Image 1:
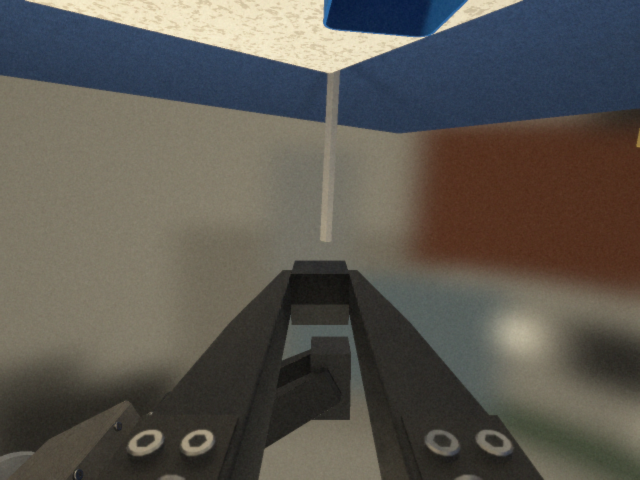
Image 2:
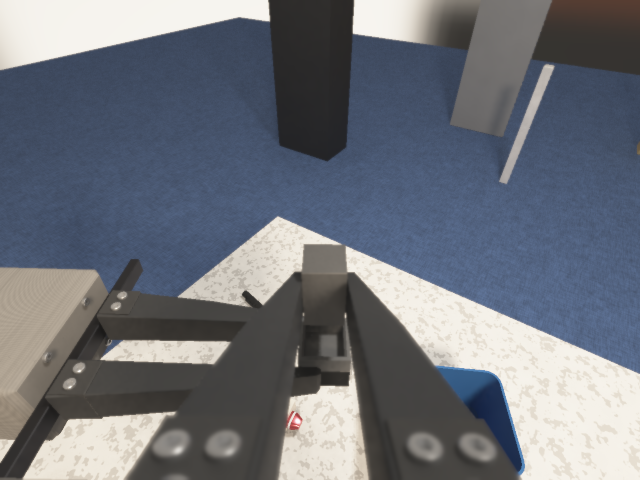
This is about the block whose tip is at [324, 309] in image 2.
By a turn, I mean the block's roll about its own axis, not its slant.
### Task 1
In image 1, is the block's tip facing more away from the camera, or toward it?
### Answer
Toward
